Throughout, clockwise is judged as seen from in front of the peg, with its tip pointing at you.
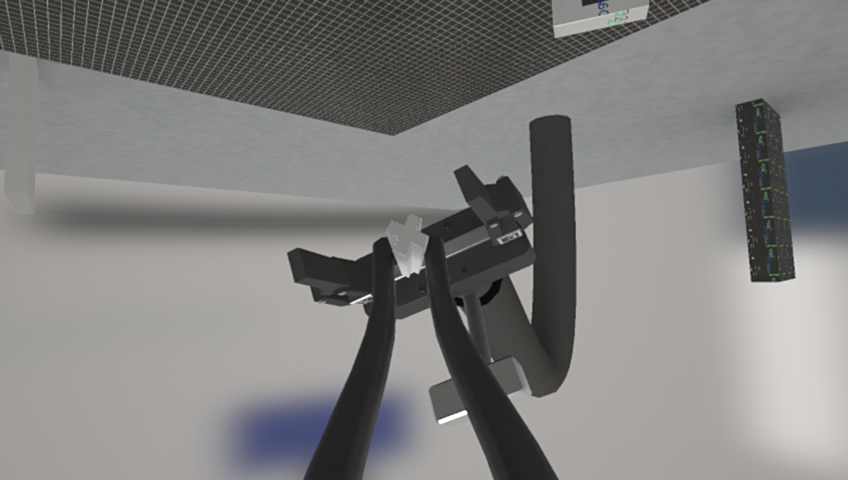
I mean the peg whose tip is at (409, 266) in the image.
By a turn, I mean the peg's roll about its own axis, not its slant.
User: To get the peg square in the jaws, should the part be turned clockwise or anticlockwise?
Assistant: Clockwise
